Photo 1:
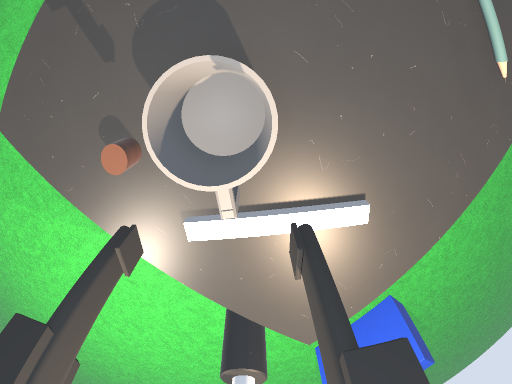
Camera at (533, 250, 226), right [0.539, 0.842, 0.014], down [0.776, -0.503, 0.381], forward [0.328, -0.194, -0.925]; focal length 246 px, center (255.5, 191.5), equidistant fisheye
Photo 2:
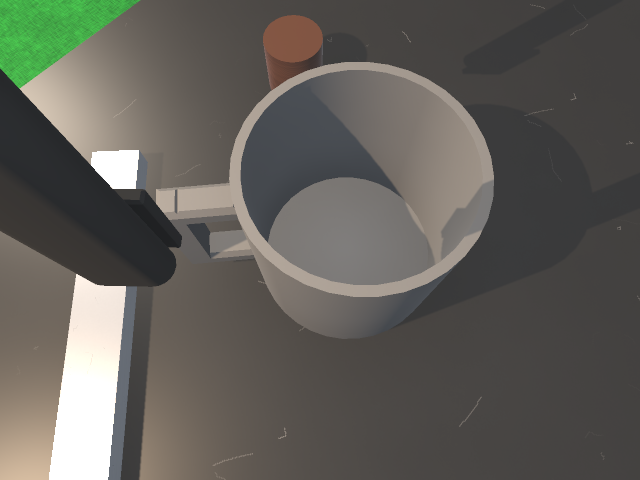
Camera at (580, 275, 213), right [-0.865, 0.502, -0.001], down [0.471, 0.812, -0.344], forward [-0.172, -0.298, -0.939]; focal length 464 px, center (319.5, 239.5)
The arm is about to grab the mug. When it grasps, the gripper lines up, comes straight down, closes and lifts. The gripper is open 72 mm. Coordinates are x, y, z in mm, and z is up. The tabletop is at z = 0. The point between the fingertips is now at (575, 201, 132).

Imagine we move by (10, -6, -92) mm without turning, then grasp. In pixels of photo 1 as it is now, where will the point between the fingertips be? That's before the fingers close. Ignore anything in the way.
(229, 188)

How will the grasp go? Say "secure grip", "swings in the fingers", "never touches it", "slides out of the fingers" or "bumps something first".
secure grip
